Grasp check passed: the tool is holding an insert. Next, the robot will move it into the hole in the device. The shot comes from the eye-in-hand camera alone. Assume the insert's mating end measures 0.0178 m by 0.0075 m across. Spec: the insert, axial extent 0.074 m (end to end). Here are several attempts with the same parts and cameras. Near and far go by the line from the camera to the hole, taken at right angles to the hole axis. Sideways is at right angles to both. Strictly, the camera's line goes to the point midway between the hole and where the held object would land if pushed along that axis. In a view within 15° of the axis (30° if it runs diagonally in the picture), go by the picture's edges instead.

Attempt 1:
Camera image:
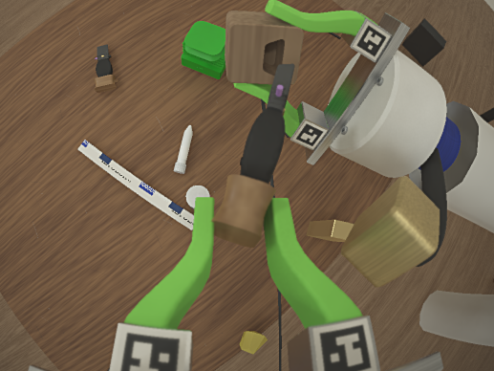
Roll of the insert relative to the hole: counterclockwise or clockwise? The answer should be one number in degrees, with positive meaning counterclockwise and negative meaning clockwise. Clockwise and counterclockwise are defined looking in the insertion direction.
0.0
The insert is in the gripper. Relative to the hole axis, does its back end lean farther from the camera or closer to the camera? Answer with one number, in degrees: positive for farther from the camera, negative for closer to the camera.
9.3
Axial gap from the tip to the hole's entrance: 11.5 mm

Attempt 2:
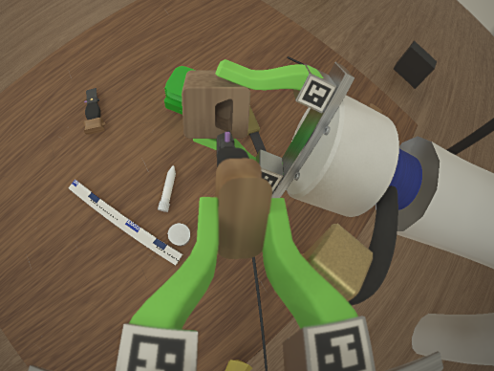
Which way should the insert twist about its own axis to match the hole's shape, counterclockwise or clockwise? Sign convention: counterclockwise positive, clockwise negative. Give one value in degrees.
1.1
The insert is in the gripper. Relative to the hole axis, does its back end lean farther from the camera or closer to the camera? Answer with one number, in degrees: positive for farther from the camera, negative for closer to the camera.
-13.4
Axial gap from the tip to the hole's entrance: 4.4 mm

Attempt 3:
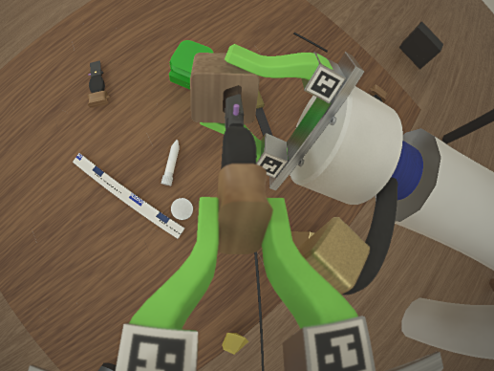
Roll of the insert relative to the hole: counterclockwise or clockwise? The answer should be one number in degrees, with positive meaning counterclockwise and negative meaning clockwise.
0.0
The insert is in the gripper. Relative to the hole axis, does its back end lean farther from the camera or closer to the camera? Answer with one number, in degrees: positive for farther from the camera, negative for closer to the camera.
0.0
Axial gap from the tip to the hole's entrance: 6.7 mm

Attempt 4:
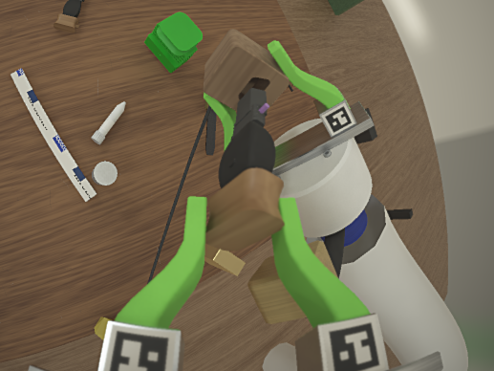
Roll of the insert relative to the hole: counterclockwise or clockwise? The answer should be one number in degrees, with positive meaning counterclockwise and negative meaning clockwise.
-0.2
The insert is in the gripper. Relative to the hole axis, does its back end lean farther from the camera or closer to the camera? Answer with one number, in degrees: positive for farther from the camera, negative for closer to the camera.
3.5
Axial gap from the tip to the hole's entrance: 3.1 mm

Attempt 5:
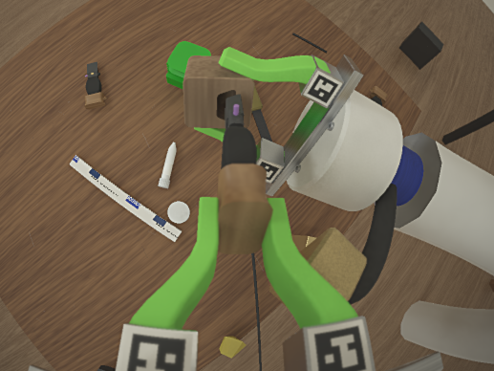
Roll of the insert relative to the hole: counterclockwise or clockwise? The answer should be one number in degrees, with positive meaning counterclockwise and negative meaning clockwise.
0.0
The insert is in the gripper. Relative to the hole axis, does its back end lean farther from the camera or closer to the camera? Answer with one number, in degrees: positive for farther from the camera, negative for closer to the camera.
0.0
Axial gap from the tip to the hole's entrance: 1.6 mm

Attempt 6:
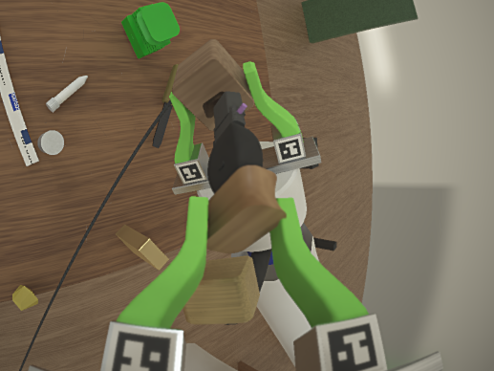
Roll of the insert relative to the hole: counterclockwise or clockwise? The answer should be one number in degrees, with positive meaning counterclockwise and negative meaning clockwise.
20.2
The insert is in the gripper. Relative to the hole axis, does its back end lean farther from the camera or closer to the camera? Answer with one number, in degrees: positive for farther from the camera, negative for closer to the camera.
2.6
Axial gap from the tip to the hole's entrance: 4.5 mm

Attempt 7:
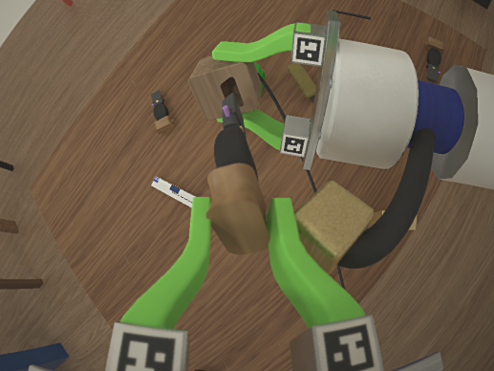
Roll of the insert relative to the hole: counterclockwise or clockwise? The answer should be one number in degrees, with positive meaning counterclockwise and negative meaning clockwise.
-1.2
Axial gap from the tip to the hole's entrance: 18.0 mm
